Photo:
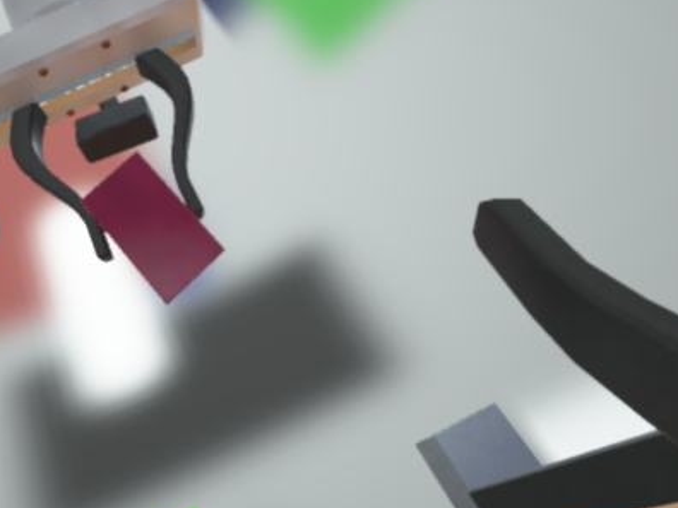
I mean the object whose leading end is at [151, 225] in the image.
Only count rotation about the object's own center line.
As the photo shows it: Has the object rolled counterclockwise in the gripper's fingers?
yes

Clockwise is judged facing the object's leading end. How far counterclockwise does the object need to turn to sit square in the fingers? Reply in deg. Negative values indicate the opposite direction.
-17
